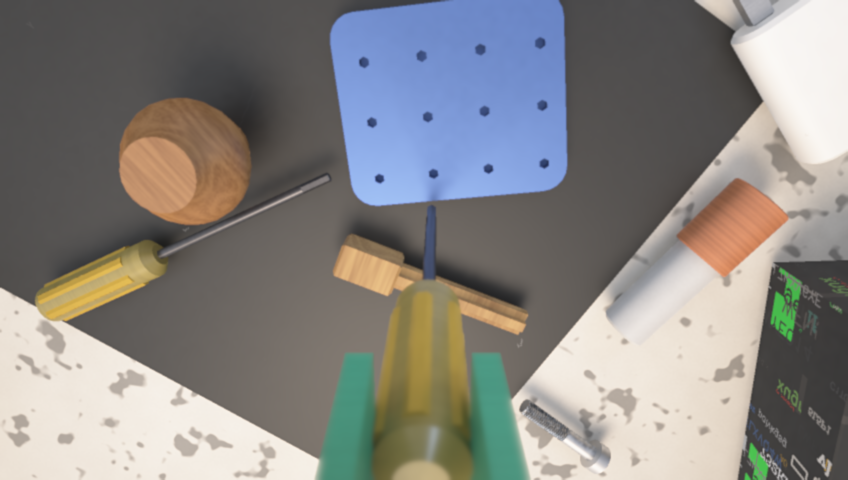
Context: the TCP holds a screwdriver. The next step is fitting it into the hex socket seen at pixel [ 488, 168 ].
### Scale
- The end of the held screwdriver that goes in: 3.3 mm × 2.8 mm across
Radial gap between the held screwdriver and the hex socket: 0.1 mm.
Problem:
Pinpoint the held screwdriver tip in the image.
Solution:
x=431, y=209

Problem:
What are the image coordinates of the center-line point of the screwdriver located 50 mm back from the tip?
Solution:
x=429, y=270

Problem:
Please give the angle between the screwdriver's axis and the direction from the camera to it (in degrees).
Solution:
17°

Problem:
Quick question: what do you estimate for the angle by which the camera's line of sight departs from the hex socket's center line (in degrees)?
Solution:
13°

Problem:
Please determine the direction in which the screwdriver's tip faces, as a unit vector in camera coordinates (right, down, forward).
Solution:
[0.03, -0.34, 0.94]

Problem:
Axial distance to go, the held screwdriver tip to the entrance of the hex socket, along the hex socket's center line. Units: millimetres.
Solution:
Hard to tell when looking along the axis: probably 0 to 7 mm. A side view would help.

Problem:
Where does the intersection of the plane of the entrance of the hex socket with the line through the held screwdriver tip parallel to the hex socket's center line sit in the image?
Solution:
x=431, y=207

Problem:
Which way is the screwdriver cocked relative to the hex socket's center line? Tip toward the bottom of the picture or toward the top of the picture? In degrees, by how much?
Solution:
Up, 1°

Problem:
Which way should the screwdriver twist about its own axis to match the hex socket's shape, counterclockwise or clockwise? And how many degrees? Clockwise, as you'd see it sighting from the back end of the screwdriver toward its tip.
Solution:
Counterclockwise, 6°

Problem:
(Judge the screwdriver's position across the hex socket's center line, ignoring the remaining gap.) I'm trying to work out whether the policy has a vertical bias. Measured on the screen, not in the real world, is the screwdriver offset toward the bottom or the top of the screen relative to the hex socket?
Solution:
Bottom

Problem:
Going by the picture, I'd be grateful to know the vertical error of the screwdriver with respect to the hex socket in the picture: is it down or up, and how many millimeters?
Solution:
Down, 13.4 mm

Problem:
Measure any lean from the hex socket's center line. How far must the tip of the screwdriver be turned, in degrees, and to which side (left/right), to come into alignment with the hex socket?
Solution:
2 degrees, right
